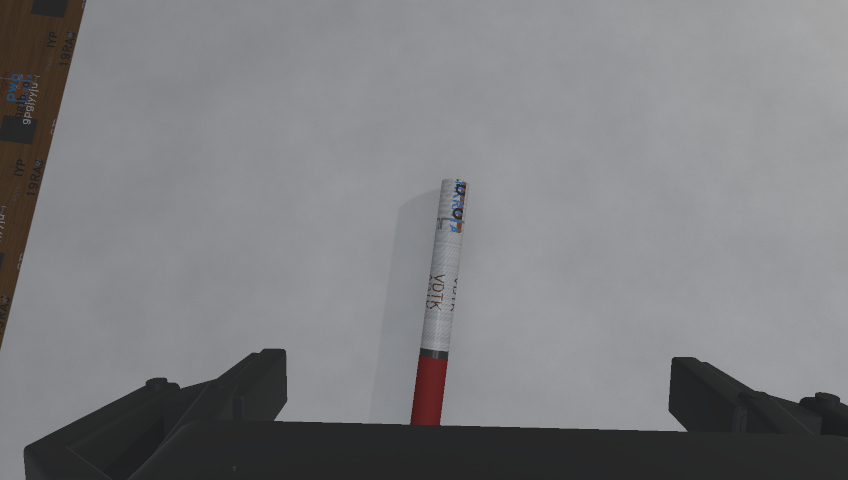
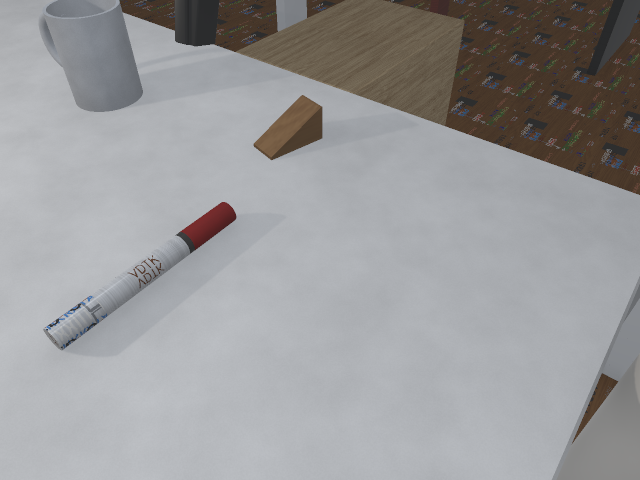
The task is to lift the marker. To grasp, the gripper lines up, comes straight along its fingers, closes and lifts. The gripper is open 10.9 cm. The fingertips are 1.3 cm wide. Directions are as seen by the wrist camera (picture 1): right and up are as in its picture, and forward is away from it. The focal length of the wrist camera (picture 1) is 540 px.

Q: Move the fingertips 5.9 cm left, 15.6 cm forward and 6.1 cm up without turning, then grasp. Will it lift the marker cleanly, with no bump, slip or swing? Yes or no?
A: No
